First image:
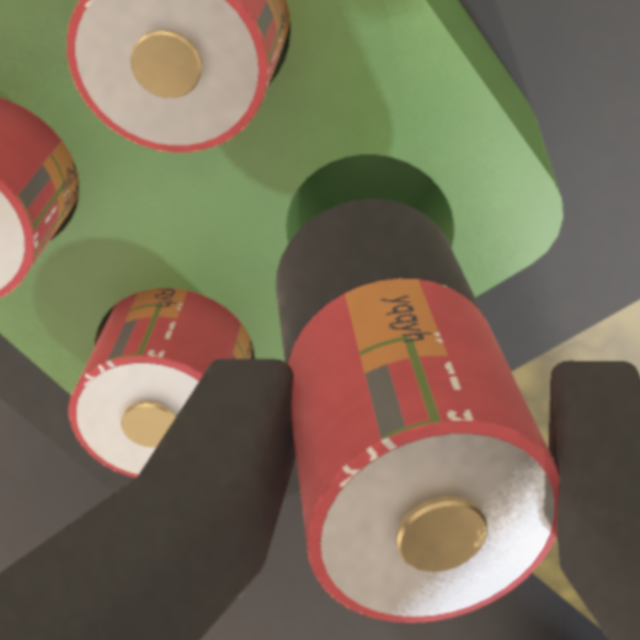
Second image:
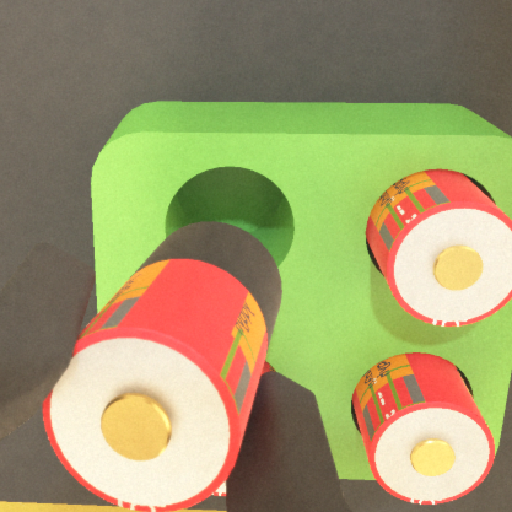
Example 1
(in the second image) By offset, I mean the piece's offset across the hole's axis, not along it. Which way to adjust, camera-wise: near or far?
Near.

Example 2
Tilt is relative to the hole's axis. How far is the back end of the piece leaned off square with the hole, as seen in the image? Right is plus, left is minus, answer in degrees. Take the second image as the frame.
-9.8°

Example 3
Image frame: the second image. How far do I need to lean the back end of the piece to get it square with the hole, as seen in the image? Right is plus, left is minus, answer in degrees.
9.8°

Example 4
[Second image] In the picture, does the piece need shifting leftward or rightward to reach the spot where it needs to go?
It needs shifting rightward.

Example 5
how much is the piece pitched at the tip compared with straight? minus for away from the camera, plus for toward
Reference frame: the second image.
-4.4°

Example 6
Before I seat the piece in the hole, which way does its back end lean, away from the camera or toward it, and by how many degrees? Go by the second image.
Toward the camera, by 4.4 degrees.
